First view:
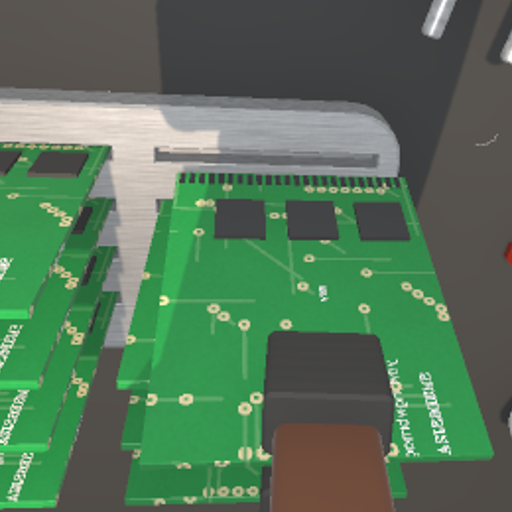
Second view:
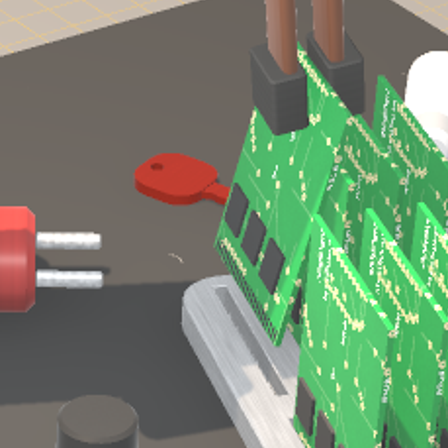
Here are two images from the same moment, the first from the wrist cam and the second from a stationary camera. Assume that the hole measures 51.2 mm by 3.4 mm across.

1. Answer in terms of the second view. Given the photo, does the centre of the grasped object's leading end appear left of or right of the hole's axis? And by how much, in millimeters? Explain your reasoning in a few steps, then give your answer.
Leading end at [245, 295], hole at [250, 338]
Gap along the axis ≈ 10.1 mm
Pushed straight in, it lands at [243, 328]
Its miss has a component of 7.9 px left
Scale that way ≈ 3.86 px/mm
Offset = 7.9 / 3.86 = 2.0 mm
So: 2.0 mm left
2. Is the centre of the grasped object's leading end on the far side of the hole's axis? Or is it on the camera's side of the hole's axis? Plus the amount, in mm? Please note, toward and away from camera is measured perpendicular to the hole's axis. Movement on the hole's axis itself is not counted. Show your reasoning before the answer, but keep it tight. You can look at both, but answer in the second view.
The second view: leading end at [245, 295], hole at [250, 338]
The first view: leading end at [292, 177], hole at [268, 158]
Let g be the gap along the axis, d the offset away from the second view's camera, and s the offset to the right in the second view
s ≈ -2.0 mm
In the second view it looks 10.9 mm out along the axis: 0.83 g + 0.55 d = 10.9
In the first view it looks 4.9 mm across the axis (right is positive): 0.88 d - 0.47 s = 4.9
Solving: g = 10.2 mm, d = 4.5 mm
So: 4.5 mm to the far side
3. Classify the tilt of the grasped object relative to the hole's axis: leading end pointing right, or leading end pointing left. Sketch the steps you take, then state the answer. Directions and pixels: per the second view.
Leading end at [245, 295]
50 mm back along its center line: [299, 121]
If it were straight, that would be at [259, 122]
The difference has a component of 40.0 px right
At about 4.06 px/mm, that's 40.0 / 4.06 = 9.9 mm
Its back end leans asin(9.9 / 50) = 11° that way, so its leading end points left
So: left
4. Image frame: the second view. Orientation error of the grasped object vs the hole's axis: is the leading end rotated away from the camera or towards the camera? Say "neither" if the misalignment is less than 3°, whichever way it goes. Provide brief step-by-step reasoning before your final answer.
If it were straight, the grasped object would be seen about 57° from end-on
It's seen about 63° from end-on
Its back end leans 63 - 57 = 6° away from the camera, so its leading end points towards the camera
So: towards
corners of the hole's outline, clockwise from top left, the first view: [155, 148], [378, 155], [376, 168], [155, 162]
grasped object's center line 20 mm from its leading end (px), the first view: [299, 240]
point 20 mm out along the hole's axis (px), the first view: [271, 198]
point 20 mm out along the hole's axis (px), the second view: [255, 272]
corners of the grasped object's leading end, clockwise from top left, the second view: [214, 247], [219, 247], [279, 346], [273, 345]
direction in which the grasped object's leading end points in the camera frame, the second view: [-0.26, 0.80, 0.54]
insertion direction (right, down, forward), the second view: [-0.06, 0.78, 0.62]
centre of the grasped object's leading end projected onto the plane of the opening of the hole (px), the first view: [289, 158]
